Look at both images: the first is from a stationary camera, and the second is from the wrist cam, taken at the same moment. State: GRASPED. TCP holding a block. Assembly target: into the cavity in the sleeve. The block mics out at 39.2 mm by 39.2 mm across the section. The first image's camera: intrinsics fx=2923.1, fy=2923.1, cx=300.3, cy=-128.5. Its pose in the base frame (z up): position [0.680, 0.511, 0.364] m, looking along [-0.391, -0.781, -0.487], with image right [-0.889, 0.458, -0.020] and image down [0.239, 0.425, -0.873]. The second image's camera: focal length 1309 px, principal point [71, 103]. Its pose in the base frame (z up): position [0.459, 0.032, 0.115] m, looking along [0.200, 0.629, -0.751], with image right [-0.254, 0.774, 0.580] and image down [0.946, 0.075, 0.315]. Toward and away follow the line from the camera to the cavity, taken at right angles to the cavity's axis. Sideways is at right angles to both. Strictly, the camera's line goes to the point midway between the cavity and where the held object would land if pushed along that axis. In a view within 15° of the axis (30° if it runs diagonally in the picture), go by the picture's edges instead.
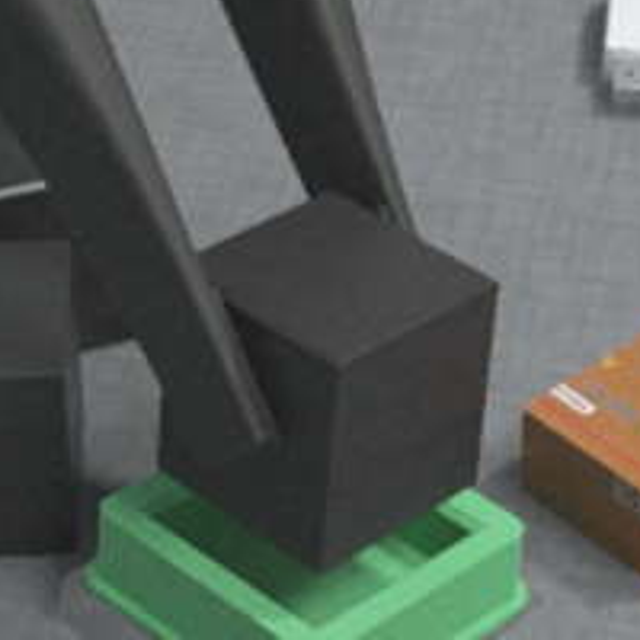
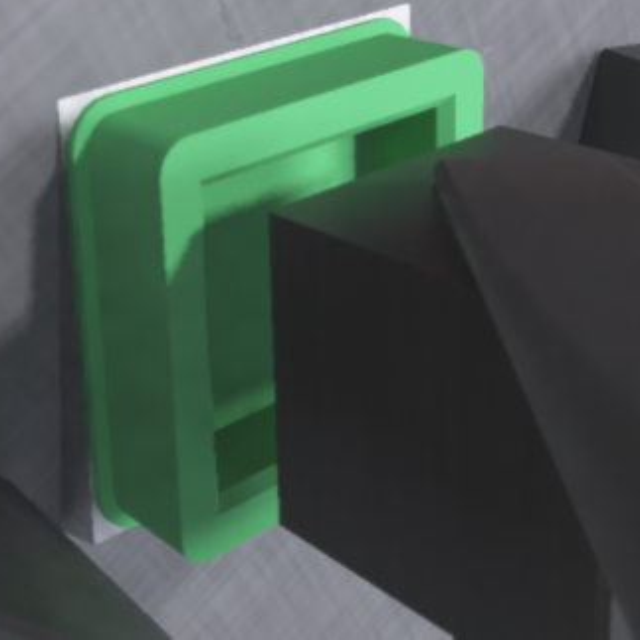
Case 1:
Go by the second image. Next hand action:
It's lined up and straight, so push it straight in.
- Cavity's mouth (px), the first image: [312, 517]
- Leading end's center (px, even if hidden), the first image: [316, 480]
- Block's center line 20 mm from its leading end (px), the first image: [324, 383]
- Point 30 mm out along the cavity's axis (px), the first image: [324, 371]
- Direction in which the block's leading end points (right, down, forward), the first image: [-0.07, 0.91, 0.41]
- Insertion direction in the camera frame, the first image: [-0.07, 0.91, 0.41]
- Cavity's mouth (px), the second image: [340, 298]
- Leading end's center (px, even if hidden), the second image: [386, 316]
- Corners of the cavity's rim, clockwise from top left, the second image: [211, 190], [447, 108], [445, 386], [226, 499]
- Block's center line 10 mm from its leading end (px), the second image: [453, 344]
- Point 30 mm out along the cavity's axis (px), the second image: [546, 386]
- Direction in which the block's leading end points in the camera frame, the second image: [-0.58, -0.20, 0.79]
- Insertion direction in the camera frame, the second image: [-0.57, -0.20, 0.79]
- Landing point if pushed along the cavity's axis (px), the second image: [340, 296]
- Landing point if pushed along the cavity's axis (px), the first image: [313, 516]
